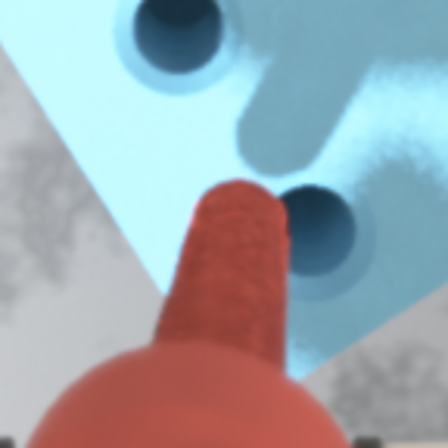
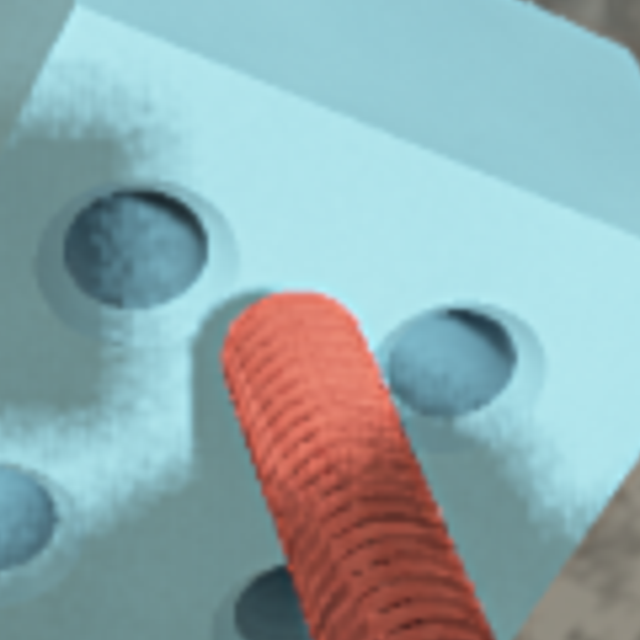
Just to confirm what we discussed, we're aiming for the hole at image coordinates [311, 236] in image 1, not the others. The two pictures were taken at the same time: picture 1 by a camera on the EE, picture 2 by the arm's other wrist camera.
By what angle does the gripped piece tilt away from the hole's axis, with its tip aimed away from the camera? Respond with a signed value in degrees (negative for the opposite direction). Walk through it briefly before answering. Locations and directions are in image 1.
If it were straight, the gripped piece would be seen about 17° from end-on
It's seen about 15° from end-on
Its back end leans 17 - 15 = 2° closer to the camera, so its tip points farther from the camera
Answer: 2
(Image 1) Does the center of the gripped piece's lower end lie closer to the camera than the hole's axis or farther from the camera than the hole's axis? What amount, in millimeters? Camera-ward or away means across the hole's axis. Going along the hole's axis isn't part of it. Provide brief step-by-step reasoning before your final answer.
Image 1: tip at (239, 225), hole at (311, 236)
Image 2: tip at (290, 347), hole at (138, 264)
Let g be the gap along the axis, d the offset away from image 1's camera, and s the offset to the right in image 1
s ≈ -7.0 mm
In image 1 it looks -3.1 mm out along the axis: 0.31 g + 0.95 d + 0.08 s = -3.1
In image 2 it looks 6.7 mm out along the axis: 0.53 g - 0.64 d + 0.56 s = 6.7
Solving: g = 12.1 mm, d = -6.6 mm
Answer: closer, 6.6 mm
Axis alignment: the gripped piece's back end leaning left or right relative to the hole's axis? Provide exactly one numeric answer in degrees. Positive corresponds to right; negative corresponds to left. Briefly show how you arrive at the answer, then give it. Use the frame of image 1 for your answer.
Tip at (239, 225)
30 mm back along its center line: (221, 334)
If it were straight, that would be at (257, 344)
The difference has a component of 32.7 px left
At about 13.33 px/mm, that's 32.7 / 13.33 = 2.5 mm
Its back end leans asin(2.5 / 30) = 5° that way, so its tip points right
Answer: -5
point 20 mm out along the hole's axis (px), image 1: (333, 301)
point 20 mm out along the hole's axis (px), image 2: (155, 427)
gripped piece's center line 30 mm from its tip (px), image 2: (396, 622)
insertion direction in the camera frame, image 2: [-0.24, -0.54, 0.81]
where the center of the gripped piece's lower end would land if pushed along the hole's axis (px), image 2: (272, 255)
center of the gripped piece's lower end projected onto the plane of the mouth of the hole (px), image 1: (234, 192)
